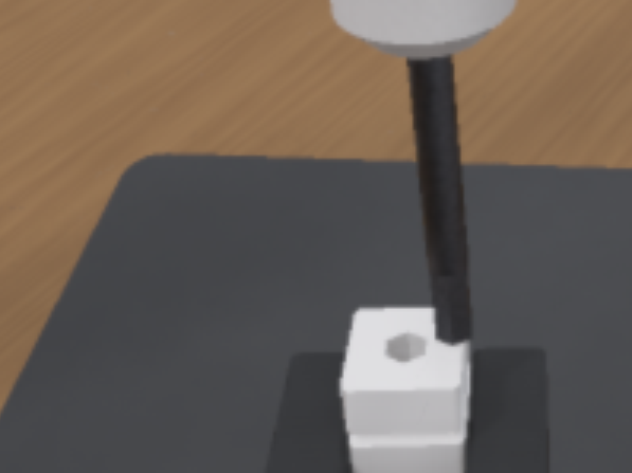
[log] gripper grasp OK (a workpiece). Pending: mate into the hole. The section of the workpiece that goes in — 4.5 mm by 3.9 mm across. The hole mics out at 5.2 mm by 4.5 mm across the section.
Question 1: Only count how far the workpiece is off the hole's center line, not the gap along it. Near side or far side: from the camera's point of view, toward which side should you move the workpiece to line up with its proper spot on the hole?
Near side
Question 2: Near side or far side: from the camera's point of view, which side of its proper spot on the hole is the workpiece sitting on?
Far side
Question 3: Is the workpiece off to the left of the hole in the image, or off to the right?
It's off to the right.
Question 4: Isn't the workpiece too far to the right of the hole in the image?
Yes
